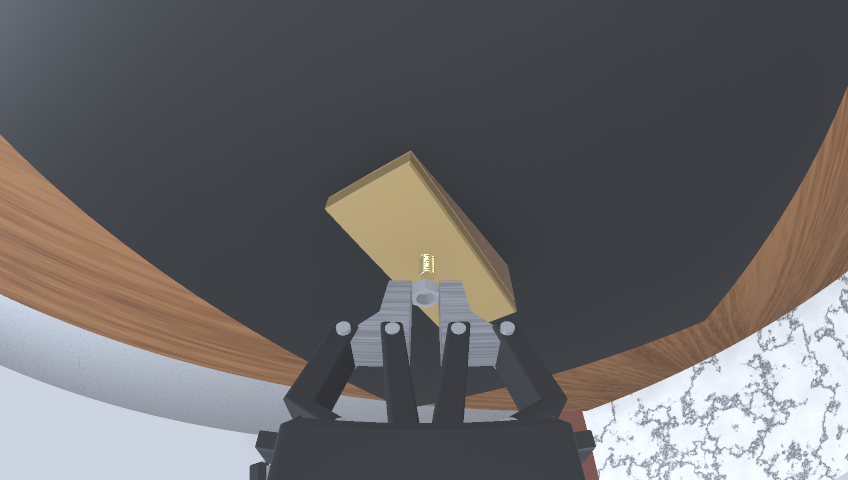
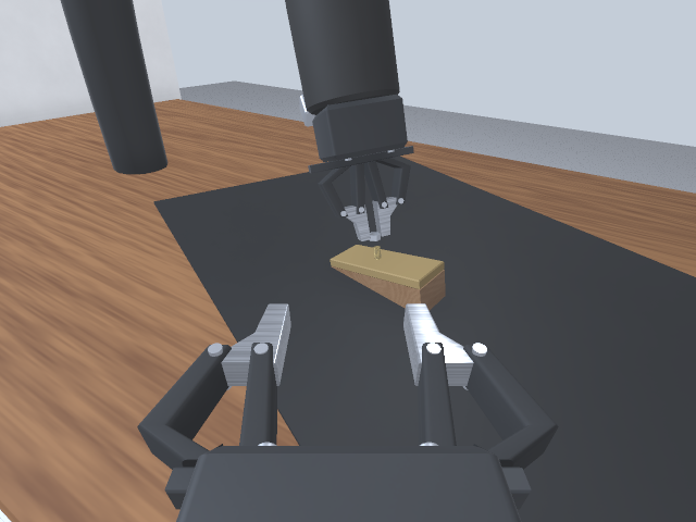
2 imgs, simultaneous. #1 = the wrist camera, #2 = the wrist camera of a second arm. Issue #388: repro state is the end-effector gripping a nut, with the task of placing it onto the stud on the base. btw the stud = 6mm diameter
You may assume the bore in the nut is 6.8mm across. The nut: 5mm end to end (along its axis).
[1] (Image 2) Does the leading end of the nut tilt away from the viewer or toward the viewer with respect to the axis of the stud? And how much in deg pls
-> 1.6 degrees toward
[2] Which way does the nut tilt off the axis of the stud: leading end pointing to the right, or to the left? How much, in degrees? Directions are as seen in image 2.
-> 4.1 degrees left
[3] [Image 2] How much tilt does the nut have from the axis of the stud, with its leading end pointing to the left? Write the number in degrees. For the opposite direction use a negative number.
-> +4.1
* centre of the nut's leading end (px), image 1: [424, 288]
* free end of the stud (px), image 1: [427, 276]
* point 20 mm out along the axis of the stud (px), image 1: [427, 317]
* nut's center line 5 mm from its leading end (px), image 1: [425, 298]
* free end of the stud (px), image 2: [376, 247]
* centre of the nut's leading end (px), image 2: [374, 239]
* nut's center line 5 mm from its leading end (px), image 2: [374, 234]
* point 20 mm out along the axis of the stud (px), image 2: [374, 225]
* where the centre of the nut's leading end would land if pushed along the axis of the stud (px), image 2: [375, 247]
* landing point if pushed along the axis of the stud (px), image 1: [424, 274]
